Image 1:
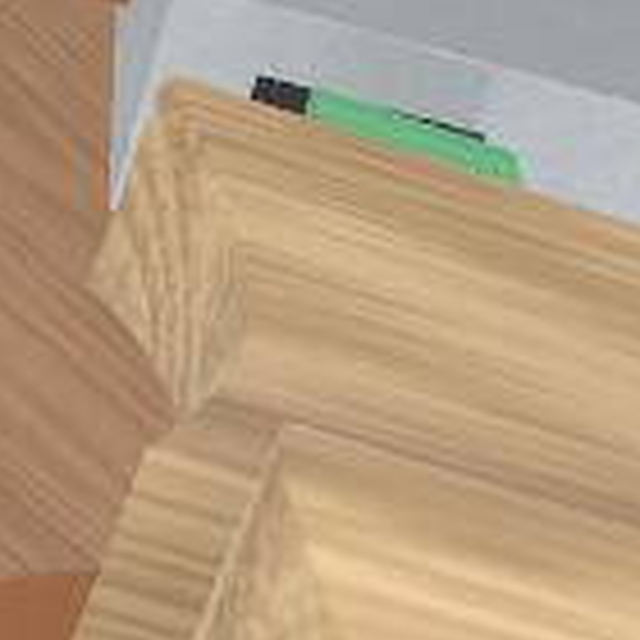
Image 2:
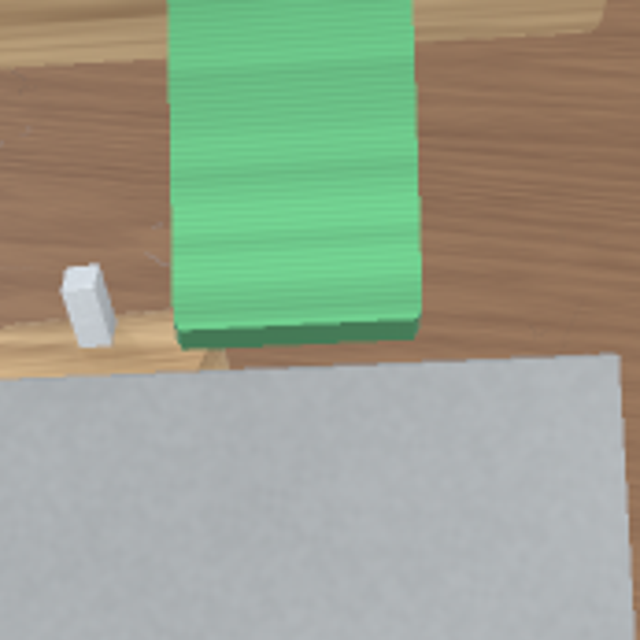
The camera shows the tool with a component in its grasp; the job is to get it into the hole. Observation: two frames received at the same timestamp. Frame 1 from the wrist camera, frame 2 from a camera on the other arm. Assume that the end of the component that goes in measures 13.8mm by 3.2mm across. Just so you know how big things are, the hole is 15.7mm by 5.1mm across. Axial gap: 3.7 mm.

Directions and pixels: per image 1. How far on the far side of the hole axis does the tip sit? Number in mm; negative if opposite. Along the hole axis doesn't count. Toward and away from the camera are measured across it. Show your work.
Image 1: tip at (405, 140), hole at (360, 140)
Image 2: tip at (297, 335), hole at (333, 409)
Let g be the gap along the axis, d the offset away from image 1's camera, and s the offset to the right in image 1
s ≈ 2.8 mm
In image 1 it looks 0.5 mm out along the axis: 0.39 g + 0.92 d - 0.02 s = 0.5
In image 2 it looks 4.2 mm out along the axis: 0.94 g - 0.28 d + 0.18 s = 4.2
Solving: g = 3.7 mm, d = -0.9 mm
=> -0.9
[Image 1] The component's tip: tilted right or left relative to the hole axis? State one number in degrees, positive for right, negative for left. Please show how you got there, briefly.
Tip at (405, 140)
50 mm back along its center line: (475, 546)
If it were straight, that would be at (491, 546)
The difference has a component of 15.7 px left
At about 21.25 px/mm, that's 15.7 / 21.25 = 0.7 mm
Its back end leans asin(0.7 / 50) = 1° that way, so its tip points right
=> 1
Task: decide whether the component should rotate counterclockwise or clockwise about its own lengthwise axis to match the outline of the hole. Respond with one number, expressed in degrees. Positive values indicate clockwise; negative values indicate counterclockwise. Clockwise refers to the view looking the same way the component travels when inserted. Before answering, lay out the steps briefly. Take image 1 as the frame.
Across its tip, its midline runs from (309, 108) to (499, 170)
Matched to the hole, that would run from (307, 113) to (501, 166)
So it's rolled about 3° clockwise
=> -3
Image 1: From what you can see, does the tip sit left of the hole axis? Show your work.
Tip at (405, 140), hole at (360, 140)
Gap along the axis ≈ 3.7 mm
Pushed straight in, it lands at (400, 118)
Its miss has a component of 43.2 px right
Scale that way ≈ 15.4 px/mm
Offset = 43.2 / 15.4 = 2.8 mm
=> No
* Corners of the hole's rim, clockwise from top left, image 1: (257, 74), (487, 135), (461, 204), (234, 144)
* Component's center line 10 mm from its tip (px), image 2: (293, 165)
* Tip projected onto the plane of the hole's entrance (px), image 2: (300, 398)
